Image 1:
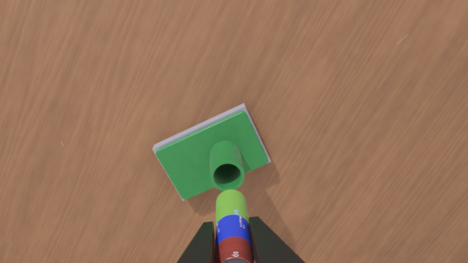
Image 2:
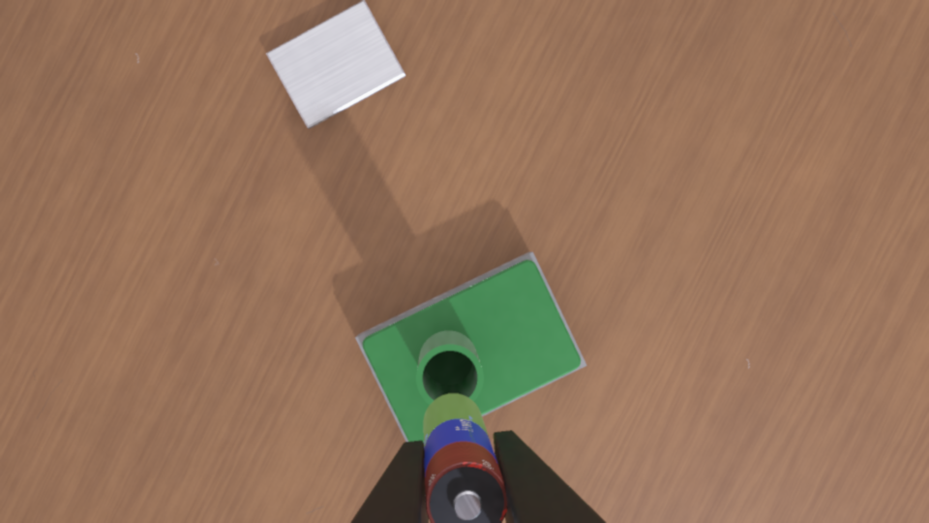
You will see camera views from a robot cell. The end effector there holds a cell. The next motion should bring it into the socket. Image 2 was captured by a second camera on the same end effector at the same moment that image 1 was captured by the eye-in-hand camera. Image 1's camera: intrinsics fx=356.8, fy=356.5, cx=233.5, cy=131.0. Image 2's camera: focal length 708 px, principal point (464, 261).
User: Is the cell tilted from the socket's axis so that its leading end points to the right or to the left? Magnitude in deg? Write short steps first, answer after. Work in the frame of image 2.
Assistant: Leading end at (452, 422)
50 mm back along its center line: (467, 503)
If it were straight, that would be at (458, 496)
The difference has a component of 8.3 px to the right
At about 5.81 px/mm, that's 8.3 / 5.81 = 1.4 mm
Its rear end leans asin(1.4 / 50) = 2° that way, so its leading end points to the left
So: 2° left
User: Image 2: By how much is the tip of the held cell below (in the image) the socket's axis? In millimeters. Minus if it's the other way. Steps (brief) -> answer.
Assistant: Leading end at (452, 422), socket at (450, 378)
Gap along the axis ≈ 35.3 mm
Pushed straight in, it lands at (450, 391)
Its miss has a component of 13.5 px toward the bottom of the picture
Scale that way ≈ 3.41 px/mm
Offset = 13.5 / 3.41 = 4.0 mm
So: 4.0
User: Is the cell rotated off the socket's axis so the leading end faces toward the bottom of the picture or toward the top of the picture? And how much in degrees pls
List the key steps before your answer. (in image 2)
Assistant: Leading end at (452, 422)
50 mm back along its center line: (467, 503)
If it were straight, that would be at (458, 496)
The difference has a component of 7.2 px toward the bottom of the picture
At about 5.76 px/mm, that's 7.2 / 5.76 = 1.2 mm
Its rear end leans asin(1.2 / 50) = 1° that way, so its leading end points toward the top of the picture
So: 1° up
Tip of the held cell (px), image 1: (231, 202)
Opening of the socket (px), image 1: (227, 176)
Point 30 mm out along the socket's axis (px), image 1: (230, 203)
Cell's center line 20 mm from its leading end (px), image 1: (232, 226)
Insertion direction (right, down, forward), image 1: [-0.07, -0.34, 0.94]
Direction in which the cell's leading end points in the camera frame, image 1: [-0.04, -0.31, 0.95]
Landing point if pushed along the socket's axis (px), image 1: (227, 170)
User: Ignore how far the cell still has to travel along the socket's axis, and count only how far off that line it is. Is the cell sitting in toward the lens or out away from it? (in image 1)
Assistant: in
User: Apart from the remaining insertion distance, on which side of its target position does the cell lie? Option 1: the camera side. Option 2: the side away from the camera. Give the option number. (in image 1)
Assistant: 1
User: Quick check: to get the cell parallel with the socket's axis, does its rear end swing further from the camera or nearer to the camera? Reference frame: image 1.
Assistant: Further
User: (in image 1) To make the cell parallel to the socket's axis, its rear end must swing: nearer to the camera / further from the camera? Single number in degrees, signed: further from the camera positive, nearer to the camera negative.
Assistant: 2
